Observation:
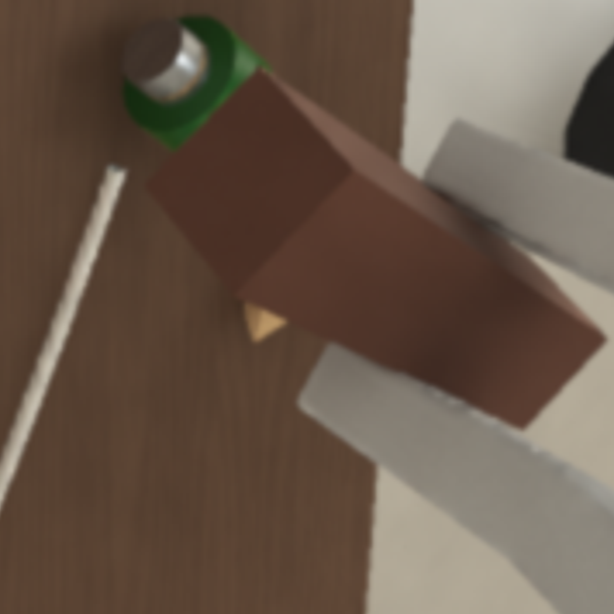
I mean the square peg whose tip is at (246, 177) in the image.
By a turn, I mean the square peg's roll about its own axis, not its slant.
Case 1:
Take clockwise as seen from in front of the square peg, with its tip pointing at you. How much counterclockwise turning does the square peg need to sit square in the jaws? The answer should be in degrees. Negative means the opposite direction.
17
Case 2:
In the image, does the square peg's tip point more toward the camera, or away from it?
Toward
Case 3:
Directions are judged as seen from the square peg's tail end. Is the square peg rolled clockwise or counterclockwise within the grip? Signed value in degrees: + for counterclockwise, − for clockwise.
17
